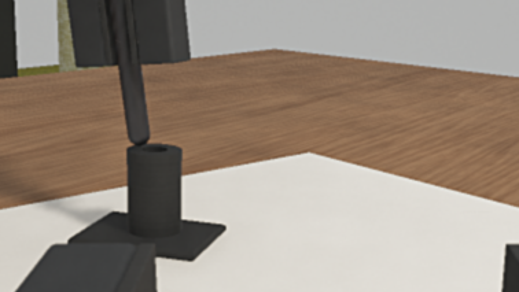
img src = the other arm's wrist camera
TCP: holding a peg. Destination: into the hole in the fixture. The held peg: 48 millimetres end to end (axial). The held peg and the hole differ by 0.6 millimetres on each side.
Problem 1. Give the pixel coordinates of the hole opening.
(154, 149)
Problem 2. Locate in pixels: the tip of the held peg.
(140, 145)
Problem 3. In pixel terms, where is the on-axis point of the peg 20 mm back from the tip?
(131, 79)
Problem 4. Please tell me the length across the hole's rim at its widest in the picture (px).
26 px
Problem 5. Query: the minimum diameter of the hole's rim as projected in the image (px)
6 px
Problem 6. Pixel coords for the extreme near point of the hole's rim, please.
(154, 152)
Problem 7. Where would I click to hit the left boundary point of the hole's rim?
(141, 149)
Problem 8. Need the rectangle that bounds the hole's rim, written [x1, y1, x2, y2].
[141, 146, 167, 152]
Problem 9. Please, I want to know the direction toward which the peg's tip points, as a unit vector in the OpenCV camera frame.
[0.07, 0.95, 0.31]
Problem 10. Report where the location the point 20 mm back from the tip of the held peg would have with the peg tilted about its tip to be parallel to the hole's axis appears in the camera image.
(140, 79)
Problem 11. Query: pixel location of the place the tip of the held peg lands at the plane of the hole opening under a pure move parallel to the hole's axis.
(140, 150)
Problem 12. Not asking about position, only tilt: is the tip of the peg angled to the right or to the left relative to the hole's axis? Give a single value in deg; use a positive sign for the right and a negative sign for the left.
7
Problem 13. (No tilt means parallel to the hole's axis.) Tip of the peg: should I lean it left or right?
Left.
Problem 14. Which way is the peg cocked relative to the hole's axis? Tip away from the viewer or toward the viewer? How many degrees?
0°
